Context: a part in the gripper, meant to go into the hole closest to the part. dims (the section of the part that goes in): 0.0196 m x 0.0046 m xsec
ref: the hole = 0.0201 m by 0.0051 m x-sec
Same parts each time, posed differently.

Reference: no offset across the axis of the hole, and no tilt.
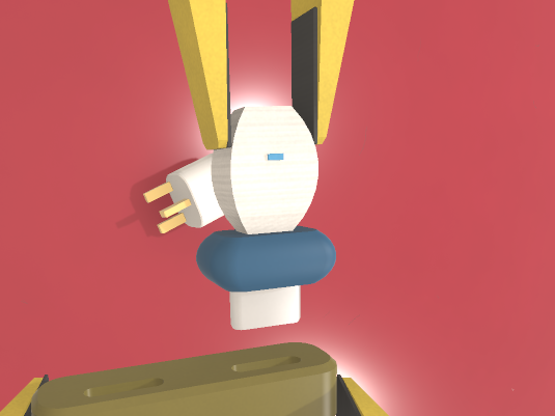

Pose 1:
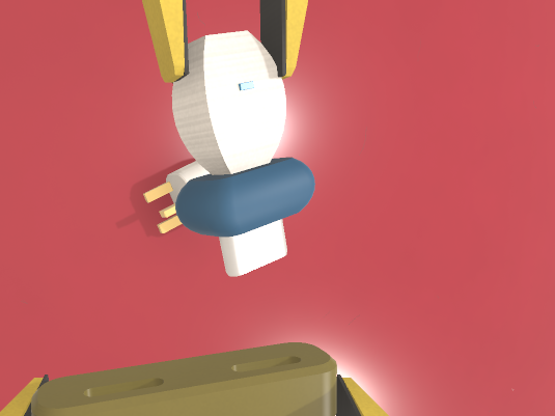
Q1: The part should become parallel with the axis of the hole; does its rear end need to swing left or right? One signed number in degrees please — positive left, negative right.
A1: -8

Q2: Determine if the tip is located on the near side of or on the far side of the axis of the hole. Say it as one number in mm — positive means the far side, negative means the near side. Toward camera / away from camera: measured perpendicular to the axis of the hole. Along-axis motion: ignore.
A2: -1

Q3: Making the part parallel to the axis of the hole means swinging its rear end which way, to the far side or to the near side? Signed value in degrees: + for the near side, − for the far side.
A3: -6

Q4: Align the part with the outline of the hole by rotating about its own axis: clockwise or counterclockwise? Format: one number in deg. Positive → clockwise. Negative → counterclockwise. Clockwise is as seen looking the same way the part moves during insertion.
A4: 17
